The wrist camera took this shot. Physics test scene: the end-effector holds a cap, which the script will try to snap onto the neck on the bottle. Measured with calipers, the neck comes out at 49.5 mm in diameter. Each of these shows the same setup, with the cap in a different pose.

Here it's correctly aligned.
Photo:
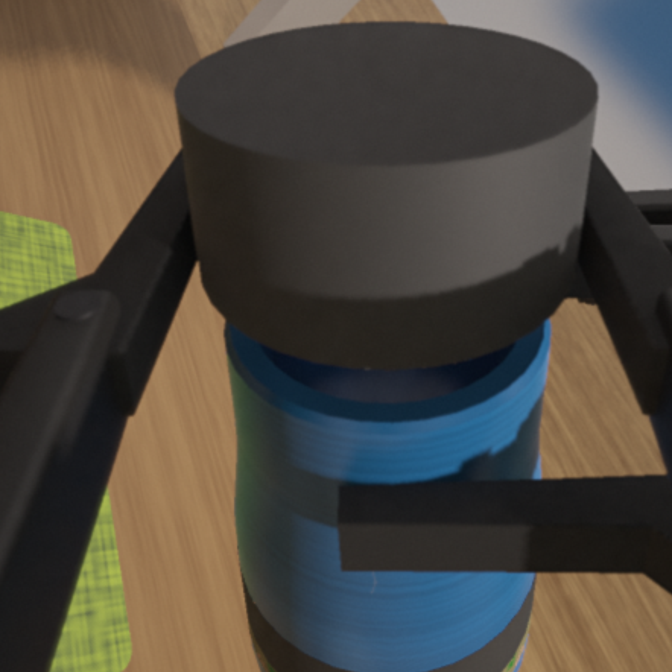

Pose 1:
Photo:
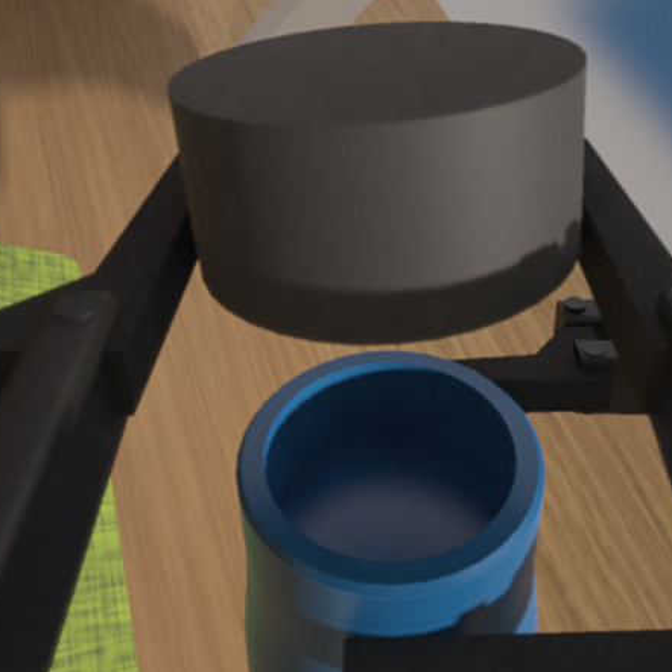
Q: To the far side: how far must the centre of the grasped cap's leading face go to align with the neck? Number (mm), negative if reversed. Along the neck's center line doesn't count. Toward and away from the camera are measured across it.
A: -5
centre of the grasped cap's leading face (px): (388, 238)
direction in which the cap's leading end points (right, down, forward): [0.07, 0.92, 0.38]
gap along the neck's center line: 37 mm

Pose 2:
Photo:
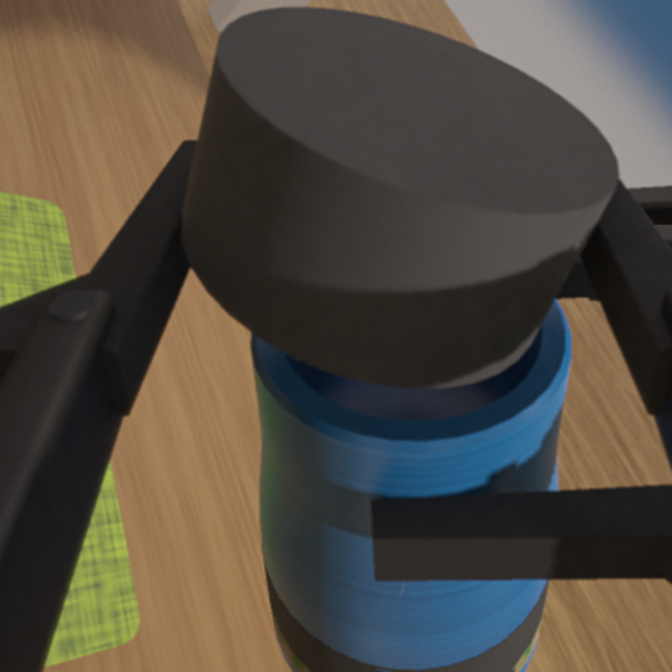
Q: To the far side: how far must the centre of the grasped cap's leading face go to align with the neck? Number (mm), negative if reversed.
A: 0
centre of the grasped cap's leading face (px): (366, 249)
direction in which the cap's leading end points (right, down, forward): [-0.29, 0.83, 0.48]
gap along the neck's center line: 13 mm

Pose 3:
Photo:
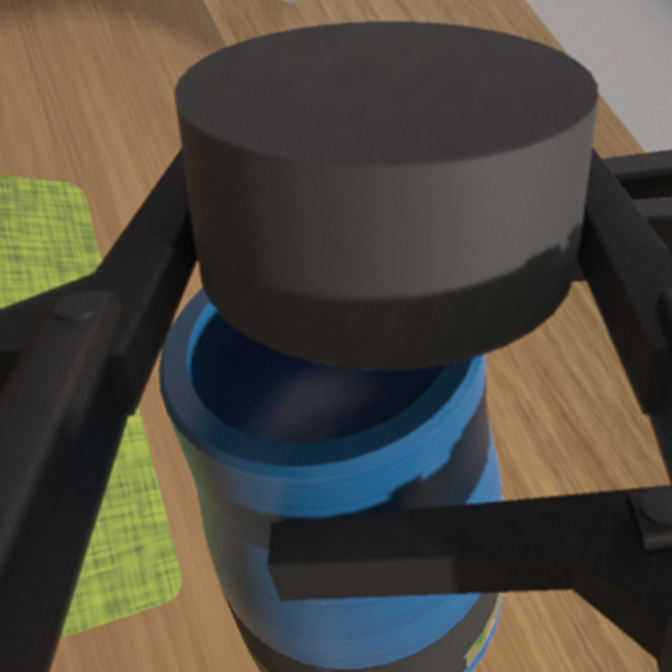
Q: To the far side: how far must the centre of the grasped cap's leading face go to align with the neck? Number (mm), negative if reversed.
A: -2
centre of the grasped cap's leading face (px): (386, 246)
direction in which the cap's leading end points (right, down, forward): [0.01, 0.89, 0.46]
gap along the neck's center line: 12 mm

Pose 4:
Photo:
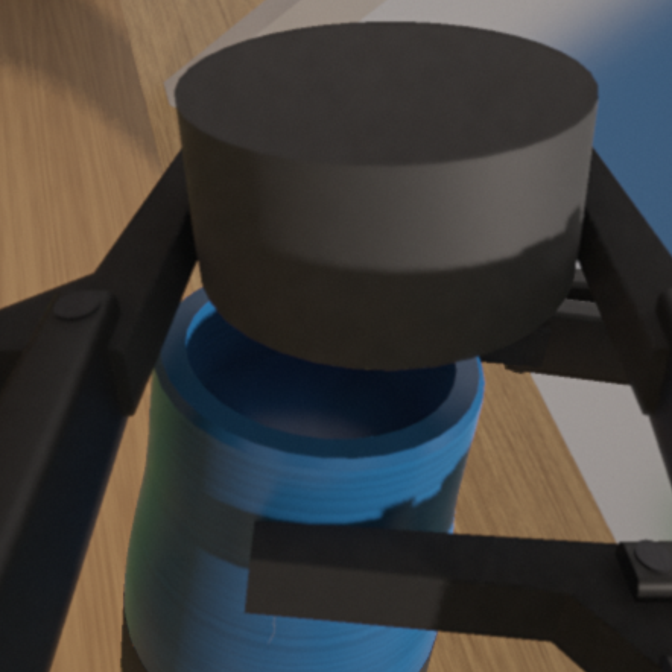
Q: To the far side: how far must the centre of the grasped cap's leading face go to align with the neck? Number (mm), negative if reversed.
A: -3
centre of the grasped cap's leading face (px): (386, 246)
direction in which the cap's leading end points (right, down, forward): [0.01, 0.89, 0.46]
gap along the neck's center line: 17 mm

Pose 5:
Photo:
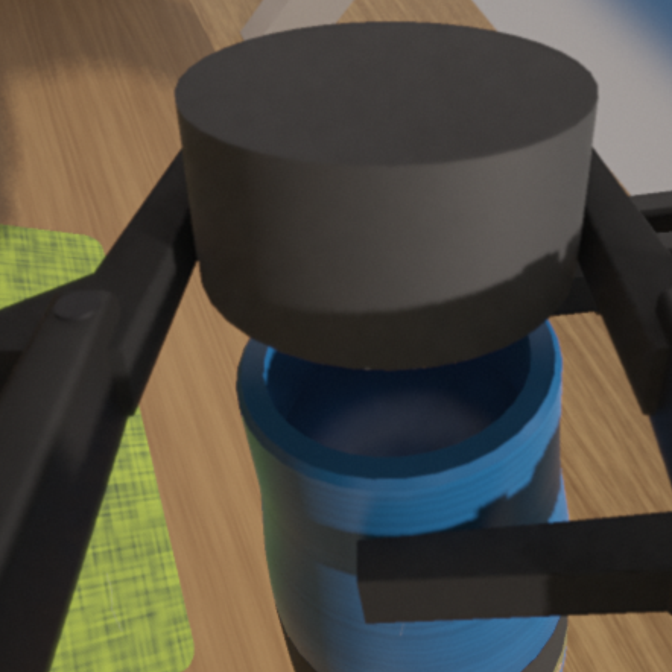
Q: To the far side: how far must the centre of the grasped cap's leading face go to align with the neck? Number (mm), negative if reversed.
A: -4
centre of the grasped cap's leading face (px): (386, 246)
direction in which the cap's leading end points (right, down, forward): [0.01, 0.89, 0.46]
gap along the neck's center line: 17 mm
